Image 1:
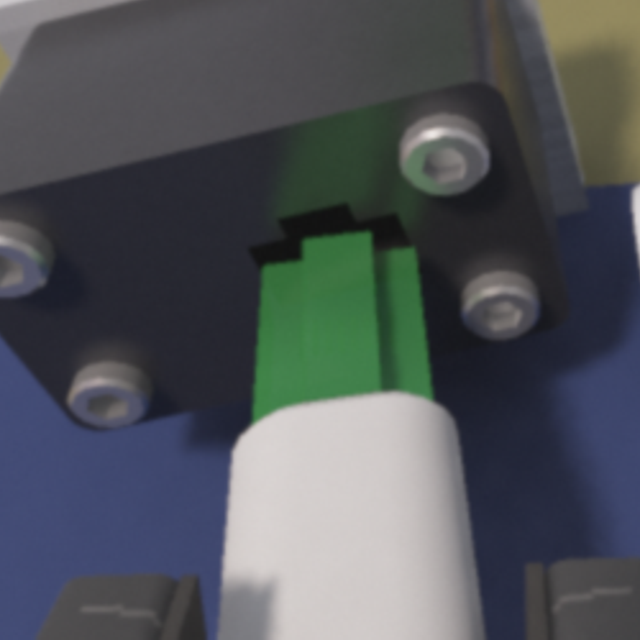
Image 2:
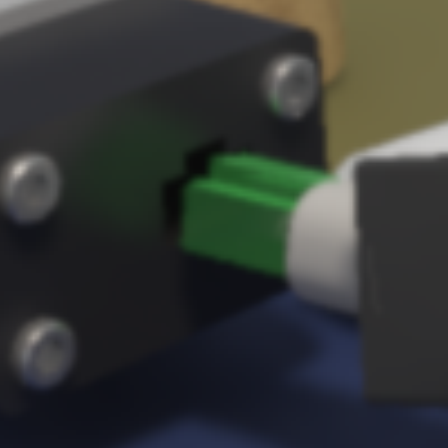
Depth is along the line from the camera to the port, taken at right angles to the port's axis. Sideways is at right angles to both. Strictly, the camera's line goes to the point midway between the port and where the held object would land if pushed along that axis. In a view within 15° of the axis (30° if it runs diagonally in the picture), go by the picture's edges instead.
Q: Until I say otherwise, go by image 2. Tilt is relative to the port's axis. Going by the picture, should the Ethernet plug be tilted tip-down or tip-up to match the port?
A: tip-up

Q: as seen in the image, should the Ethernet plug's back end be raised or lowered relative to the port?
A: it should be lowered.

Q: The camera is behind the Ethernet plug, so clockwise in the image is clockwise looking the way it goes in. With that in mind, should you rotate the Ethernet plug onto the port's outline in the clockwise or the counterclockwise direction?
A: Rotate it in the counterclockwise direction.

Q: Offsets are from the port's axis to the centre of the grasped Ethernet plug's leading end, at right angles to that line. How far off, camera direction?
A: 0.8 mm too far from the camera.

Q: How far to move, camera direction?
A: 0.8 mm toward the camera.

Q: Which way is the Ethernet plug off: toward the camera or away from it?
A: Away from the camera, 0.8 mm.

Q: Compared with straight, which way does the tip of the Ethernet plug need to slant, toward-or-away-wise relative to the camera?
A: Away from the camera

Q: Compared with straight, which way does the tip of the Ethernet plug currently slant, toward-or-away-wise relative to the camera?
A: Toward the camera

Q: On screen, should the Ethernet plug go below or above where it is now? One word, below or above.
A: above
